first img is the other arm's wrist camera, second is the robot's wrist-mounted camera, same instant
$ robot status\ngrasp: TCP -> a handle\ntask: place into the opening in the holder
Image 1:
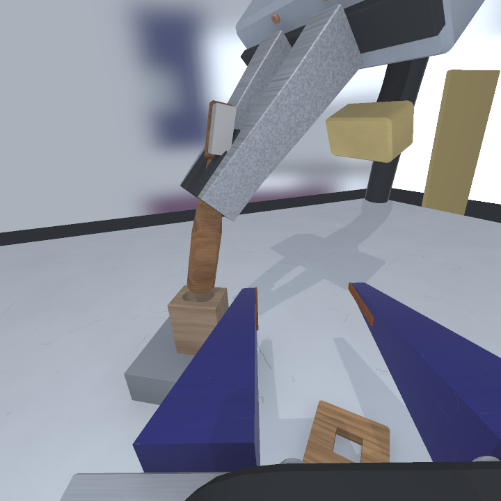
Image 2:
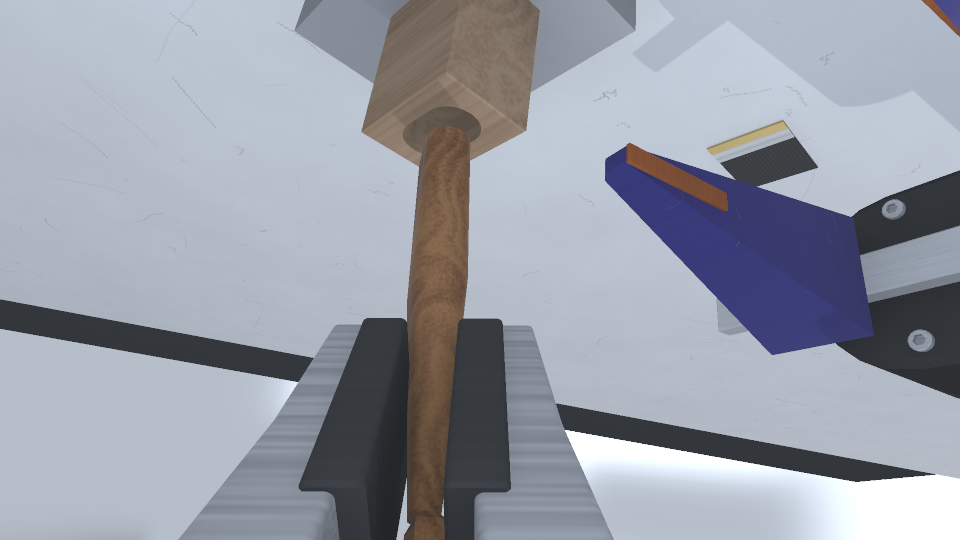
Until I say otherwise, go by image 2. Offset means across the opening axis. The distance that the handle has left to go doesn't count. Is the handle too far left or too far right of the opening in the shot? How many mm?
Right, 1.2 mm
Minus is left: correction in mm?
-1.2 mm
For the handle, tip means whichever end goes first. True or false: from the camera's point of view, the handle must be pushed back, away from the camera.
True
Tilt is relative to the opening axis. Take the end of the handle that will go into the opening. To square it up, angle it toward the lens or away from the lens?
Toward the lens
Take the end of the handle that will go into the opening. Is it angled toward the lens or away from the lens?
Away from the lens
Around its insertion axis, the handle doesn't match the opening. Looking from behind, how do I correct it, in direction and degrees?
Clockwise by 30°
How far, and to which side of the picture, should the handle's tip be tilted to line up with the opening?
5° to the right
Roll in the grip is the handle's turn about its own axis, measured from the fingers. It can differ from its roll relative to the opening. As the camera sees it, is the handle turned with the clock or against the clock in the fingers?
with
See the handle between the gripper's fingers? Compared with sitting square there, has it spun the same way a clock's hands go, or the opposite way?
It has spun the same way as a clock's hands, by 14°.
